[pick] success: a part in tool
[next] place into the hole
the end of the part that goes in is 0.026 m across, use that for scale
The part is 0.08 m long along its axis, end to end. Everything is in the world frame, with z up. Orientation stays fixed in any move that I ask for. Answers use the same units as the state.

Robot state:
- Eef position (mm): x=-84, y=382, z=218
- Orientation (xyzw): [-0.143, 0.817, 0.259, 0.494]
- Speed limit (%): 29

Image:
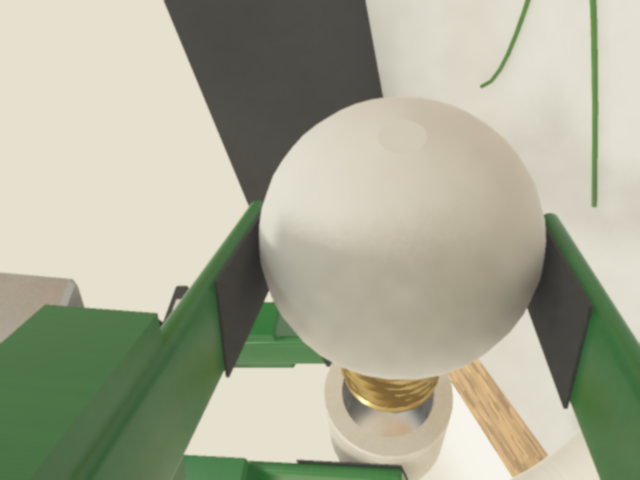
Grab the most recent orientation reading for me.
[-0.143, 0.817, 0.259, 0.494]

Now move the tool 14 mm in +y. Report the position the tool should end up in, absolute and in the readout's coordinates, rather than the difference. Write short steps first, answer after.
Now at x=-84, y=382, z=218
Move by x=0, y=14, z=0
x: -84 + 0 = -84
y: 382 + 14 = 396
z: 218 + 0 = 218
So: x=-84, y=396, z=218
